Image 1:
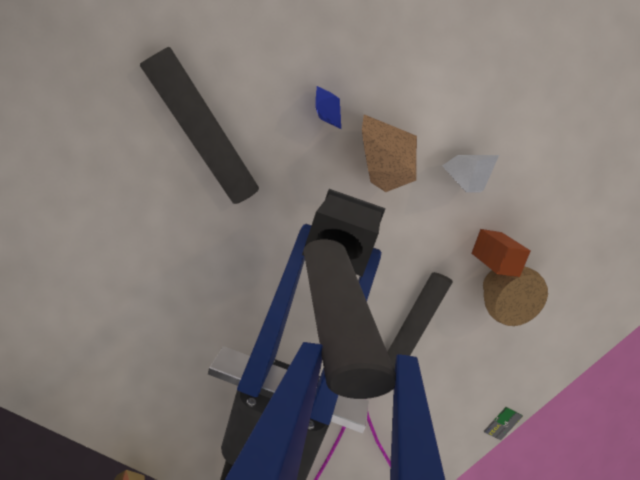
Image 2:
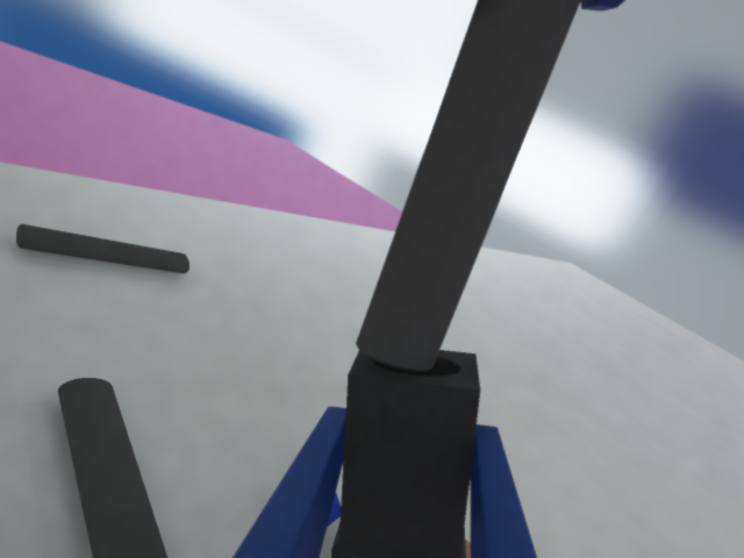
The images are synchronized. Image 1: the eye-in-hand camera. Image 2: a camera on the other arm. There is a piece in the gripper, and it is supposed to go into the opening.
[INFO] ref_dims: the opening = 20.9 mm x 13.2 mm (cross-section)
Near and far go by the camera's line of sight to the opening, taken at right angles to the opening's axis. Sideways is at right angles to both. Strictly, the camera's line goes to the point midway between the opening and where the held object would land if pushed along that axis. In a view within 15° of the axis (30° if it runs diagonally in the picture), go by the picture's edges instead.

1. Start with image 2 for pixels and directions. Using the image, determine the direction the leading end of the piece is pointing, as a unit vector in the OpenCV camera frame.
[-0.32, 0.91, 0.27]

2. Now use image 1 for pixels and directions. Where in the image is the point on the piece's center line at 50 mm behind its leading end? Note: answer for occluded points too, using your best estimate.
(340, 305)

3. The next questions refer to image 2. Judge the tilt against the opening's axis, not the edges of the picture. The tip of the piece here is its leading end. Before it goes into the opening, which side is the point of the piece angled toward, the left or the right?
It's angled toward the left.

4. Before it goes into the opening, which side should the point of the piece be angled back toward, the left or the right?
It should be angled back toward the right.

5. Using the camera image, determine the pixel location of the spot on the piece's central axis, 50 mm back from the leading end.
(473, 146)

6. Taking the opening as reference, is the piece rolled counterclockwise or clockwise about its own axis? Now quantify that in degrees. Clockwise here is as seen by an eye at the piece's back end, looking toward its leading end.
counterclockwise, 12.1°

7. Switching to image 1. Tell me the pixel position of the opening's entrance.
(339, 244)

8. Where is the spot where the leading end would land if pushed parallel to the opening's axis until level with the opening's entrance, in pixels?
(325, 249)

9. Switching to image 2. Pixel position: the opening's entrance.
(416, 363)

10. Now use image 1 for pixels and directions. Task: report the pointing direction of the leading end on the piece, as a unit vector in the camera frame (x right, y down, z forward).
[-0.10, -0.35, 0.93]

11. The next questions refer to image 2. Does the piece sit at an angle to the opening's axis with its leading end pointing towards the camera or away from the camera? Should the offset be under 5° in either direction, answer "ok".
ok

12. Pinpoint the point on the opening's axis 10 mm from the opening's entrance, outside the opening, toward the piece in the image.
(419, 323)

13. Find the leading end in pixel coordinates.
(393, 358)

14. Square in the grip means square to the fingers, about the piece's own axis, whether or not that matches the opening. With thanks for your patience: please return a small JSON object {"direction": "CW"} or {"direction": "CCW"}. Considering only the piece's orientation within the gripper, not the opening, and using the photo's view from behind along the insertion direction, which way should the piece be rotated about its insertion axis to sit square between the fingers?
{"direction": "CCW"}

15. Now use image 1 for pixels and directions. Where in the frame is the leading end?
(324, 250)

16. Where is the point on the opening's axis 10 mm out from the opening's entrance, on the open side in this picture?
(336, 251)

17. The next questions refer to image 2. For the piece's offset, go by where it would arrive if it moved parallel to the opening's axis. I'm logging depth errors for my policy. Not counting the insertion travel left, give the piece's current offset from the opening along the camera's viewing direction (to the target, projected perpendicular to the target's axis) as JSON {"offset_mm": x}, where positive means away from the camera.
{"offset_mm": -3.9}

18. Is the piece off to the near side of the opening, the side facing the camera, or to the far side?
near

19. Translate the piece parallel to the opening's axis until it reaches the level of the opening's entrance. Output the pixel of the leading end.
(392, 367)
